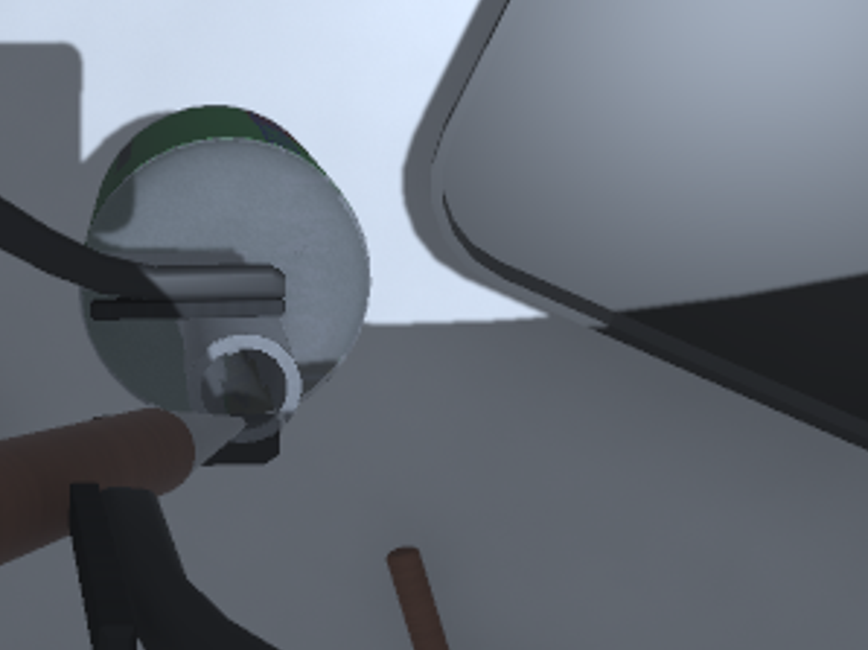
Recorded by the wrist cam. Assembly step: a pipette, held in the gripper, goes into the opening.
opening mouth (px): x=243, y=389
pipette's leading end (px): x=239, y=423
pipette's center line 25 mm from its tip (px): x=191, y=438
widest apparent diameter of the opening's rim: 87 px
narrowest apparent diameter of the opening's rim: 81 px
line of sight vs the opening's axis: 17°
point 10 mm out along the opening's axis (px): x=248, y=411
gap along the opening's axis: 1.2 mm
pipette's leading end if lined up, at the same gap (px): x=244, y=391
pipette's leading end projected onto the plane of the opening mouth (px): x=238, y=420

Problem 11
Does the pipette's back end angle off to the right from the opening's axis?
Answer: no

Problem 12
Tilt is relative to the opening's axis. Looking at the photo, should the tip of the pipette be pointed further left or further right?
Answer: It should be pointed further left.

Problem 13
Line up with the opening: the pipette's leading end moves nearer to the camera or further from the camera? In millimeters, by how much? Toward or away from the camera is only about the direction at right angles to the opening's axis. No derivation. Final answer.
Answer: 4.3 mm nearer

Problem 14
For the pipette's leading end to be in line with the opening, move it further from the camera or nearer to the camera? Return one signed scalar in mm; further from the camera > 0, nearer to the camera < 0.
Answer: -4.3

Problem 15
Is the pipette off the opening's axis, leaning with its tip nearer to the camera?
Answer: no
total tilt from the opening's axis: 21°
